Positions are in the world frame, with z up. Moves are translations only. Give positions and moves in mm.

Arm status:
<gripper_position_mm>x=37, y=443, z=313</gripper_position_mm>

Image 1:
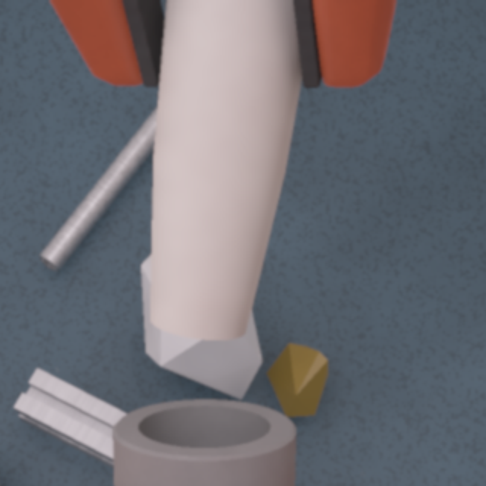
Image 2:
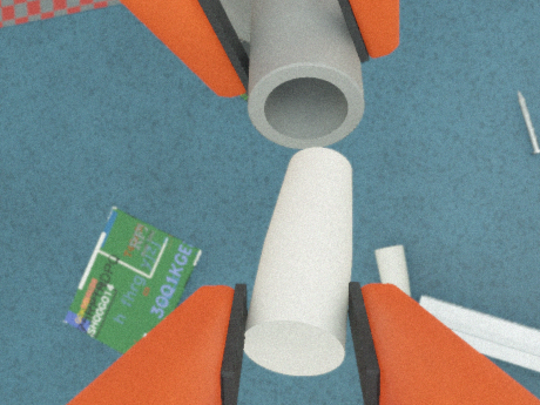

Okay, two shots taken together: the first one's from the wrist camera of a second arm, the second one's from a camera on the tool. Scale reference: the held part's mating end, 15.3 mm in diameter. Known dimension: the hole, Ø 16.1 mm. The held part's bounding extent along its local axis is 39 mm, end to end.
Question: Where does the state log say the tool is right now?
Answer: x=37, y=443, z=313

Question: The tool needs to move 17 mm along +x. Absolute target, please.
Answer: x=54, y=443, z=313
